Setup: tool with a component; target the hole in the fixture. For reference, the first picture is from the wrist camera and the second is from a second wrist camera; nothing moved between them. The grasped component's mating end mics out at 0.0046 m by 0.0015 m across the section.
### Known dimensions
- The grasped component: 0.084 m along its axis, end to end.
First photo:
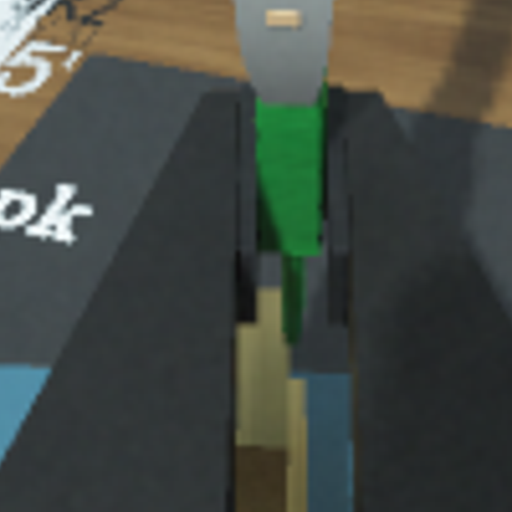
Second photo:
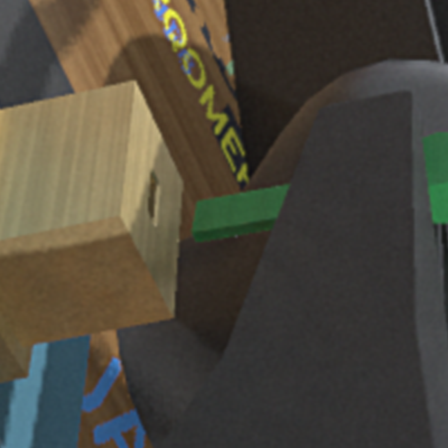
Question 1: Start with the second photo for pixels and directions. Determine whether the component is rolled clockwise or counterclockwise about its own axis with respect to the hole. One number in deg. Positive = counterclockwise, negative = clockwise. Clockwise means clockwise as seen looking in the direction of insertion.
-5
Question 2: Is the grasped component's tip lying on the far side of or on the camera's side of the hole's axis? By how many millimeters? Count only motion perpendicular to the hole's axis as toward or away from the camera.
far side, 8 mm
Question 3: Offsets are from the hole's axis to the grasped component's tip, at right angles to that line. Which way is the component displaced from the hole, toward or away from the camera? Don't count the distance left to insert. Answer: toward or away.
away
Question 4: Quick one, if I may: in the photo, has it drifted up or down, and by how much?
Down, 3 mm
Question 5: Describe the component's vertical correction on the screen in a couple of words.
Move it up
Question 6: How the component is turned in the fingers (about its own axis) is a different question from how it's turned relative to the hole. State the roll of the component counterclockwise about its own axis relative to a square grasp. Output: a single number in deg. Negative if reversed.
-5
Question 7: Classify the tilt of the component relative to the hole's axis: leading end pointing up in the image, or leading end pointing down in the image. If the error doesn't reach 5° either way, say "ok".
ok
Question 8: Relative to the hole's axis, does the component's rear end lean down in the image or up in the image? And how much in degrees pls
down, 1°
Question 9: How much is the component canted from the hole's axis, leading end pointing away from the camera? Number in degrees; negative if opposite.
3
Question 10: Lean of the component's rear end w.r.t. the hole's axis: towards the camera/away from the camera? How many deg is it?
towards, 3°
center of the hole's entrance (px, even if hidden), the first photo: [206, 363]
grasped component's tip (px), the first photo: [293, 324]
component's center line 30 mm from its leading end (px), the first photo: [292, 73]
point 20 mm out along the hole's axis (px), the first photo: [204, 195]
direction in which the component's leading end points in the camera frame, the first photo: [0.03, 0.75, 0.66]
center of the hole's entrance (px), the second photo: [154, 197]
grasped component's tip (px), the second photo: [196, 221]
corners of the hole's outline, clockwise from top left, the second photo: [152, 169], [159, 184], [156, 225], [148, 210]
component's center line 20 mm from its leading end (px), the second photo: [395, 186]
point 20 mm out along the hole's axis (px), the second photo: [363, 154]
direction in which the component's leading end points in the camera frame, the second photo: [-0.96, 0.19, 0.20]
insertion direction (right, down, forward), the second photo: [-0.97, 0.21, 0.13]
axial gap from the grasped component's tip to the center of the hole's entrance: 2 mm
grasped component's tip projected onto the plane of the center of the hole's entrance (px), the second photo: [181, 224]
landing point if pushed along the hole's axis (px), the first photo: [293, 336]
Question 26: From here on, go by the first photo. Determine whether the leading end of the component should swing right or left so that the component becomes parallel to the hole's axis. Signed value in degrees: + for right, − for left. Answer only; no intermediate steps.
-2
